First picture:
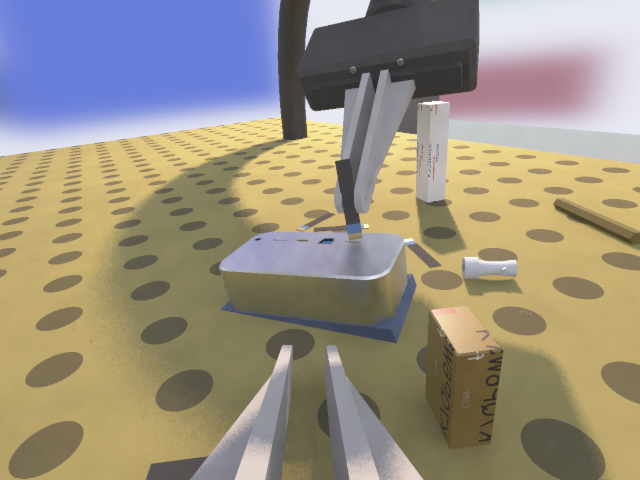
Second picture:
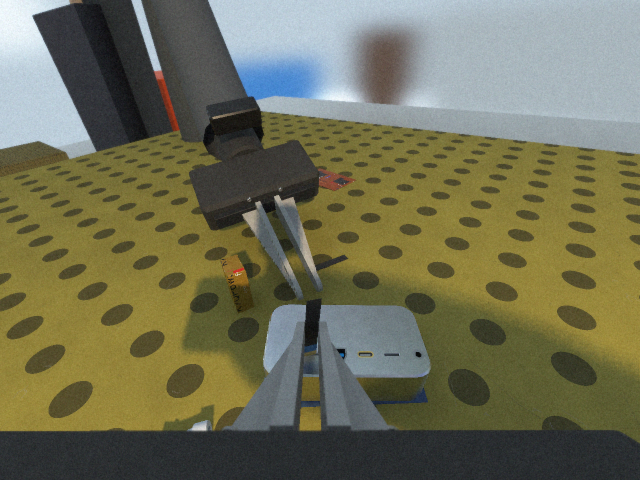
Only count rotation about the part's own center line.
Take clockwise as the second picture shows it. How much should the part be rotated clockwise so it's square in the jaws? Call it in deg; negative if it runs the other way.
18

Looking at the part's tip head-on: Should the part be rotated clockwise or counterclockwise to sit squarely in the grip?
counterclockwise

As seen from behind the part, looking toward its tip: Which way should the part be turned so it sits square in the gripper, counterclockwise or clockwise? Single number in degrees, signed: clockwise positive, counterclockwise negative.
18

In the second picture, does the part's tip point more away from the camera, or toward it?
away
